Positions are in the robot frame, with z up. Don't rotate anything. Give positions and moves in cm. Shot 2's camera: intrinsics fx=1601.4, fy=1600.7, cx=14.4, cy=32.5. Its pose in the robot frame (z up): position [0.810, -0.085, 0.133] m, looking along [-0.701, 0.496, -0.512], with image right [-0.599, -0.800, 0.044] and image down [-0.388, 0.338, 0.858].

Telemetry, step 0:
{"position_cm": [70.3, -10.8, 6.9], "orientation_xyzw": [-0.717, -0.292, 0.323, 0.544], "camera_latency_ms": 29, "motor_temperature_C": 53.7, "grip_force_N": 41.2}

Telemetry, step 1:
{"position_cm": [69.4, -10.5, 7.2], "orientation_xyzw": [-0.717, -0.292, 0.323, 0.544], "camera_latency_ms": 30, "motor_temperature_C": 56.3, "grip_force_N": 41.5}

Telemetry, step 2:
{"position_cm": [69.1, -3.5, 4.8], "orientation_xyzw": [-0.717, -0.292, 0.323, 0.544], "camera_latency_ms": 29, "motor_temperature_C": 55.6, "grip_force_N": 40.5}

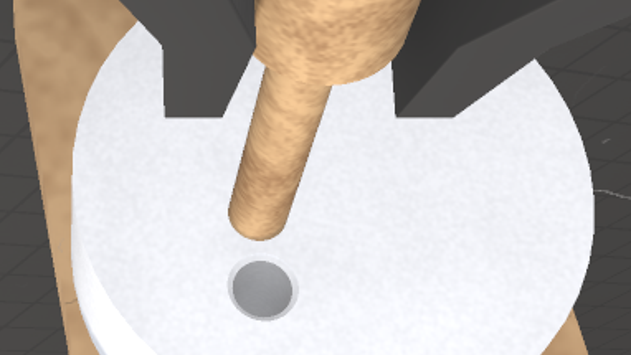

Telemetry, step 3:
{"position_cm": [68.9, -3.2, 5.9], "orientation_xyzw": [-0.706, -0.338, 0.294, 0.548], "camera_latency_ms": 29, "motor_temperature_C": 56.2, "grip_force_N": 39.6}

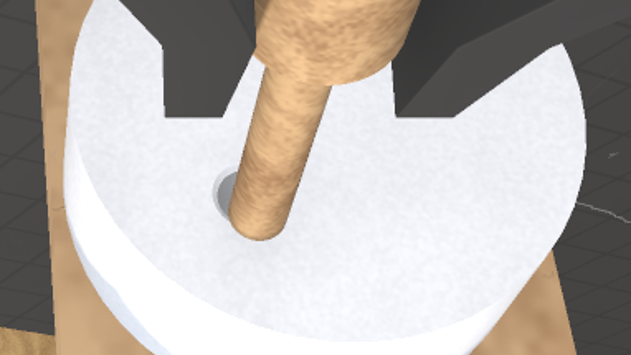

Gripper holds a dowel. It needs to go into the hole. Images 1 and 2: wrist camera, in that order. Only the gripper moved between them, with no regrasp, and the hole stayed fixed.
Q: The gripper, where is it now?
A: [68.9, -3.2, 5.9]
